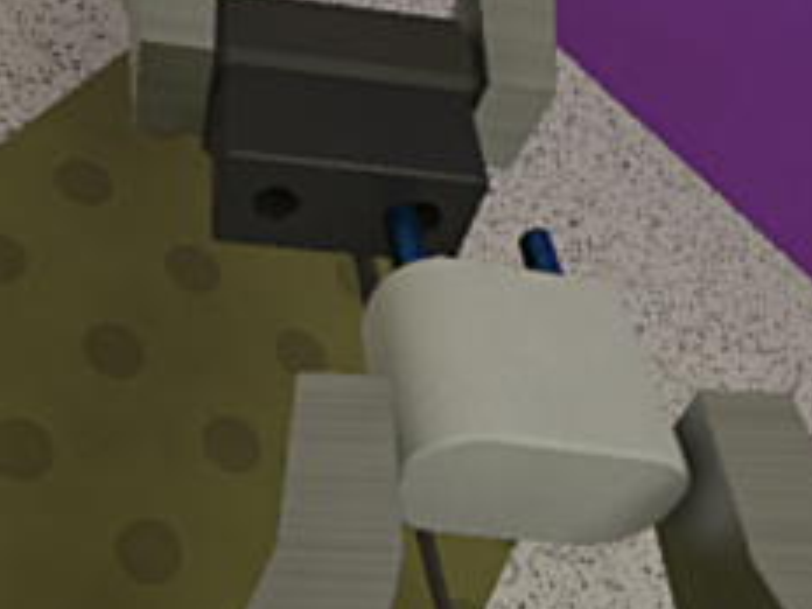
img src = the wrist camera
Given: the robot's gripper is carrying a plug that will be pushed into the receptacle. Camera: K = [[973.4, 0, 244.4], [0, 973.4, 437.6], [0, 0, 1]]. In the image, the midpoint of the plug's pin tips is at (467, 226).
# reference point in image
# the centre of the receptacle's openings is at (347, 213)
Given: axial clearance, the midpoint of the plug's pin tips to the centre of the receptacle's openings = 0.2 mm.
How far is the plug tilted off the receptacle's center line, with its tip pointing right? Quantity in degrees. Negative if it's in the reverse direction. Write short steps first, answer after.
Tip at (467, 226)
30 mm back along its center line: (512, 400)
If it were straight, that would be at (506, 408)
The difference has a component of 6.9 px right
At about 9.11 px/mm, that's 6.9 / 9.11 = 0.8 mm
Its tail end leans asin(0.8 / 30) = 2° that way, so its tip points left
Answer: -2
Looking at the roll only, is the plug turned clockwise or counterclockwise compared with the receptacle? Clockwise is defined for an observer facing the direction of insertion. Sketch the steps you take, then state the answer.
Across its tip, its midline runs from (384, 211) to (547, 240)
Matched to the receptacle, that would run from (382, 217) to (550, 234)
So it's rolled about 5° clockwise
Answer: clockwise
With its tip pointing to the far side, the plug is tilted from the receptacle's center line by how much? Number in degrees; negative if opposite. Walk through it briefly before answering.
Tip at (467, 226)
30 mm back along its center line: (512, 400)
If it were straight, that would be at (506, 408)
The difference has a component of 6.8 px to the near side
At about 5.11 px/mm, that's 6.8 / 5.11 = 1.3 mm
Its tail end leans asin(1.3 / 30) = 2° that way, so its tip points to the far side
Answer: +2
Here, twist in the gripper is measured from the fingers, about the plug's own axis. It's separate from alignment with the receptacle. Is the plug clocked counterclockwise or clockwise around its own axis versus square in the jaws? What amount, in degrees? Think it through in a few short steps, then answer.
Across its tip, its midline runs from (384, 211) to (547, 240)
Square in the fingers, that would run from (380, 225) to (553, 227)
So it's rolled about 11° clockwise
Answer: 11° clockwise
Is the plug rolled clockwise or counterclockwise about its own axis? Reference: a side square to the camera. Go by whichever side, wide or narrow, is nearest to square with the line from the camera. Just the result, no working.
clockwise
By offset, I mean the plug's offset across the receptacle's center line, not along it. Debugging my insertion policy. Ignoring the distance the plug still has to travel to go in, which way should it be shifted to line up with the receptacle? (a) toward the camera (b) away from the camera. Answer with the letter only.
a
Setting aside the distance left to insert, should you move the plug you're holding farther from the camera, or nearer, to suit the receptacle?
Nearer
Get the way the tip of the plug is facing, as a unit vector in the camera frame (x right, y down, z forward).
[-0.03, -0.79, 0.61]
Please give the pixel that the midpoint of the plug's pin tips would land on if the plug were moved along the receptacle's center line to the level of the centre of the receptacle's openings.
(467, 224)
